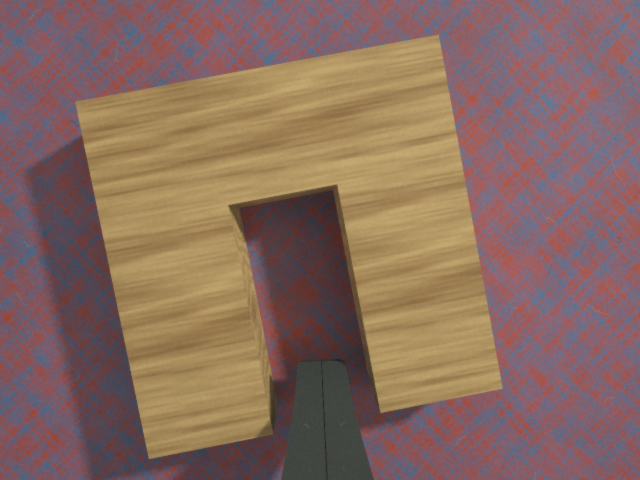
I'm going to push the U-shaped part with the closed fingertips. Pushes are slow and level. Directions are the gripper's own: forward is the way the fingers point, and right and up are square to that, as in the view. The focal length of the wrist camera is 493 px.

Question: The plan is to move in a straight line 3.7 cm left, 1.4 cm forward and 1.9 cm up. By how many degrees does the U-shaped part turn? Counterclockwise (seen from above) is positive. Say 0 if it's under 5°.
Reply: -30

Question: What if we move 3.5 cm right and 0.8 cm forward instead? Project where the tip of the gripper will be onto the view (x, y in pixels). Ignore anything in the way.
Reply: (449, 344)
